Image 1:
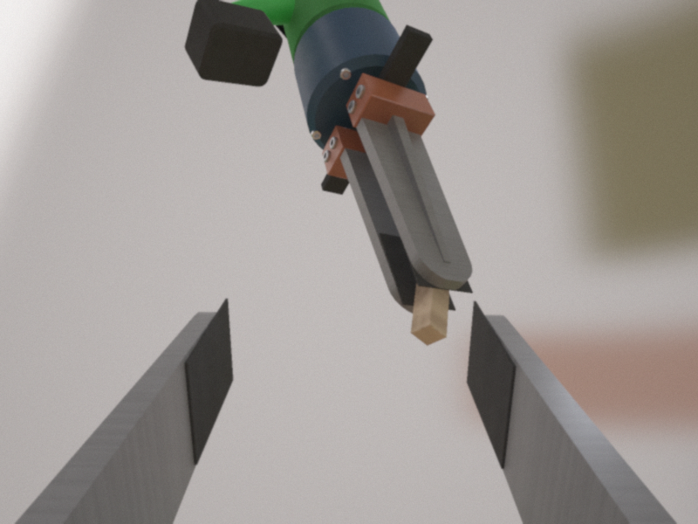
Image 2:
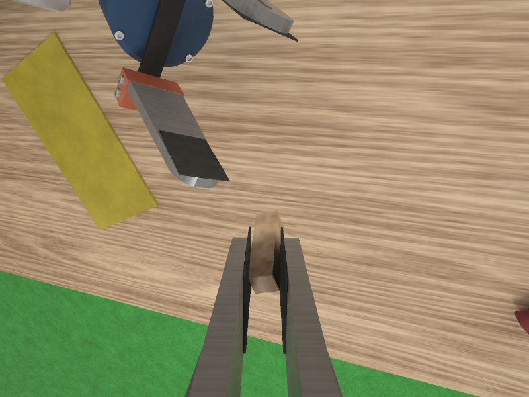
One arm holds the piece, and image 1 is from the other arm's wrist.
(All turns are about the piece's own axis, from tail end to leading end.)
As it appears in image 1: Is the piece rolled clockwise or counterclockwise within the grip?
Clockwise
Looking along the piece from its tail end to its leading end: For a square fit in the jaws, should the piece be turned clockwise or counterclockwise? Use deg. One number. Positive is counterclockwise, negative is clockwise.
-18
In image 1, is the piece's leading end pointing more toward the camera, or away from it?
Toward
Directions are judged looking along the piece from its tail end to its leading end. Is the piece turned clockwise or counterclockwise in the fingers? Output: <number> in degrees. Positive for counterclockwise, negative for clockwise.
18
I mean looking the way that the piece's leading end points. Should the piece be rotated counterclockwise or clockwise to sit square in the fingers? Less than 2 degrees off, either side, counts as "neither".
Clockwise
